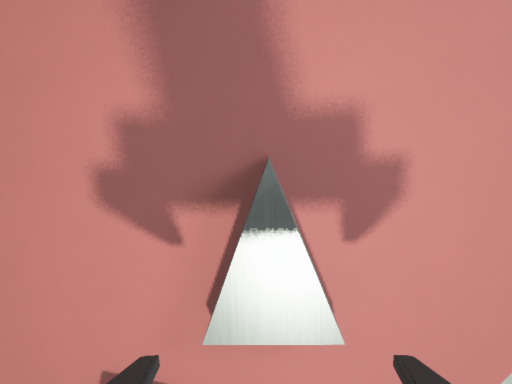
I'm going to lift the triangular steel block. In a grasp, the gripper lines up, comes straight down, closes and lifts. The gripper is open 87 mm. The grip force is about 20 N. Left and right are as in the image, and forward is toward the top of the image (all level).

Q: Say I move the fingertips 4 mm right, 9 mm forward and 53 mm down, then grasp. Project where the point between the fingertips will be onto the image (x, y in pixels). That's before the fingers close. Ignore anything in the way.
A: (279, 271)

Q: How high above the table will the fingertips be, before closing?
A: 10 mm

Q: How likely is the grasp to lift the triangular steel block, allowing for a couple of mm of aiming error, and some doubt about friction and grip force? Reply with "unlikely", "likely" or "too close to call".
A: likely

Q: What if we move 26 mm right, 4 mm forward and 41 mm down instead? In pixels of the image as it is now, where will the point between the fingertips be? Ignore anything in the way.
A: (325, 293)

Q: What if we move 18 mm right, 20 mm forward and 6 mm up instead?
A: (329, 323)

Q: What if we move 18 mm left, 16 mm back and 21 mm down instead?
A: (234, 355)

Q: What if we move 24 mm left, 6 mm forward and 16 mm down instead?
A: (216, 316)

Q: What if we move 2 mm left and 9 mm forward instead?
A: (268, 338)

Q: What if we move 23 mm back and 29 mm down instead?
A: (272, 355)
